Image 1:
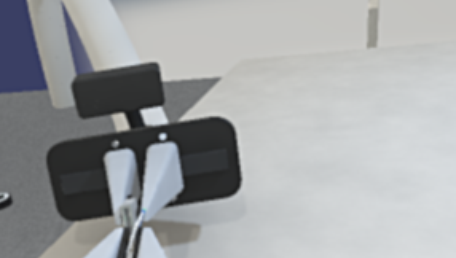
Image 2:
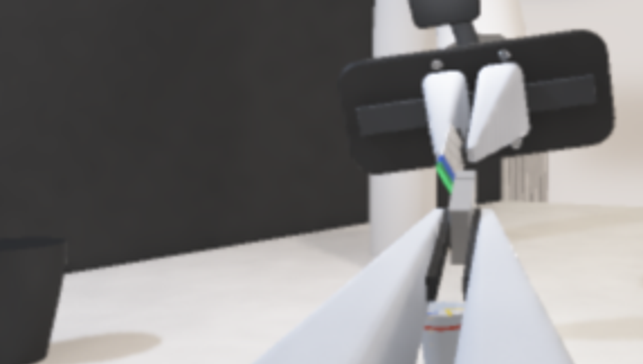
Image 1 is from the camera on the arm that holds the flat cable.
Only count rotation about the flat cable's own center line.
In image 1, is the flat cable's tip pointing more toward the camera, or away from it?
away
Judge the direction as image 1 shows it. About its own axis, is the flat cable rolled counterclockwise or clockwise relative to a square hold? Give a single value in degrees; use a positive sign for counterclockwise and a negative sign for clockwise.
-19
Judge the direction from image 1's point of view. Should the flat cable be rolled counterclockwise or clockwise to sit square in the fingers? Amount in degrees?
counterclockwise, 19 deg
